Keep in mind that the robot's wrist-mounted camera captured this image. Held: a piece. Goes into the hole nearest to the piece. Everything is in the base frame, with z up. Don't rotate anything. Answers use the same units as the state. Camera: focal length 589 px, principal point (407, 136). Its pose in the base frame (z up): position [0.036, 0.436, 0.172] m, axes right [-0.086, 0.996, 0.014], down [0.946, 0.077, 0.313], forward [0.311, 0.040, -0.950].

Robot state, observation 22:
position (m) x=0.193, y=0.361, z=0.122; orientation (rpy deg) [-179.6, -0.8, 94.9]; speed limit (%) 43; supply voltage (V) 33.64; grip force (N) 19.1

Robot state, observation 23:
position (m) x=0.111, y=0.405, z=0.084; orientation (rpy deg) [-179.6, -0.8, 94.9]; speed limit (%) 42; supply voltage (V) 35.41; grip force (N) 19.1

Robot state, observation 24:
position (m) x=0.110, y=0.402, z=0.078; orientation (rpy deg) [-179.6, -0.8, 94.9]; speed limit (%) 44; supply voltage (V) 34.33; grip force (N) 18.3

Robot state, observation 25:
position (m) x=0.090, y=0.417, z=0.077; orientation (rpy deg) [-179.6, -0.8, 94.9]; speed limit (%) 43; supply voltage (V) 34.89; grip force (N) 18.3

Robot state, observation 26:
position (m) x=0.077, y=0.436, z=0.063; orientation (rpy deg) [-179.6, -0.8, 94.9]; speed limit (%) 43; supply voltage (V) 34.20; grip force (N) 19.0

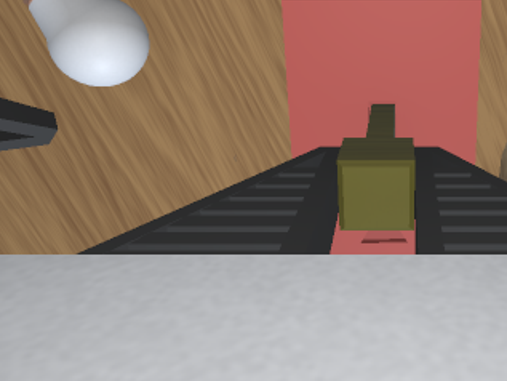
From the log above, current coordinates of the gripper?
x=0.077, y=0.436, z=0.063
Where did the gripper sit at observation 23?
x=0.111, y=0.405, z=0.084
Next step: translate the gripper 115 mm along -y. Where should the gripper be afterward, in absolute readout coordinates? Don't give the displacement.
x=0.077, y=0.321, z=0.063
